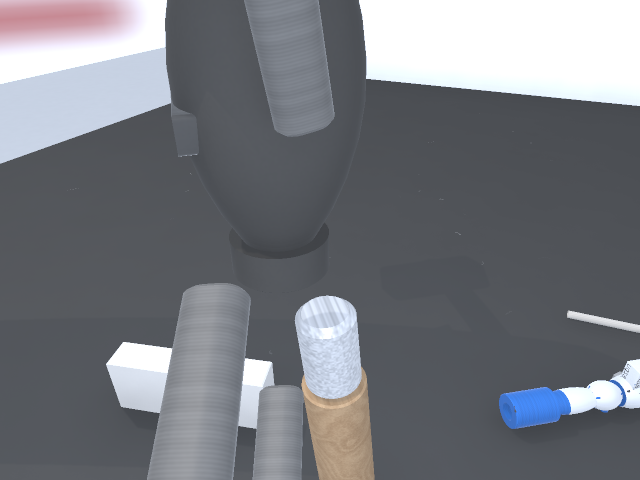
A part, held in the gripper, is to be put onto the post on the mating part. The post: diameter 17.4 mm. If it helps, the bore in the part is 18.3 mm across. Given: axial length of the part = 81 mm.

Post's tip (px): (324, 311)
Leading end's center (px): (281, 265)
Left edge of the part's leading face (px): (232, 269)
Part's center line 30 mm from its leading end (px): (274, 151)
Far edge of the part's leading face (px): (278, 241)
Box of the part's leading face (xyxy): [232, 241, 328, 293]
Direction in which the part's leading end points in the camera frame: [0.01, 0.87, 0.50]
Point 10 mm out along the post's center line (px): (321, 283)
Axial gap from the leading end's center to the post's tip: 18.7 mm
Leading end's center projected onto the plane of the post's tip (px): (291, 320)
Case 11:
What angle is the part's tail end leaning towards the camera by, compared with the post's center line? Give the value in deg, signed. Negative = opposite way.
-2
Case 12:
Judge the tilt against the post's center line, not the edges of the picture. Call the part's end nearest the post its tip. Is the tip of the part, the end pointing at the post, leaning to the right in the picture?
No
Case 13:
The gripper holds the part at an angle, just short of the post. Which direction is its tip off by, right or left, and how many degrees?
Left, 6 degrees
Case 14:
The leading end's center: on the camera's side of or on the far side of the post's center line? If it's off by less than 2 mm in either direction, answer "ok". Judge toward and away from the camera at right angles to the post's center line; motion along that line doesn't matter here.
ok
